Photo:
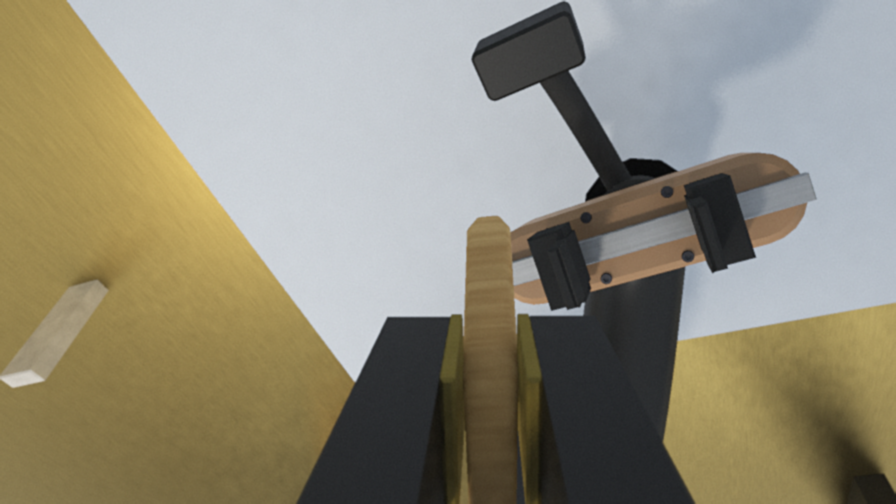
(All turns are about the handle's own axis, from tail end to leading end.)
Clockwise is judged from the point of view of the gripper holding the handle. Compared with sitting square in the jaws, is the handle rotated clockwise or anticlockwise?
Anticlockwise

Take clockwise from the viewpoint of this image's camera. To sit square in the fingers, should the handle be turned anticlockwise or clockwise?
Clockwise

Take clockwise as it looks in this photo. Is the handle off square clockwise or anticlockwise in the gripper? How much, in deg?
5 degrees anticlockwise
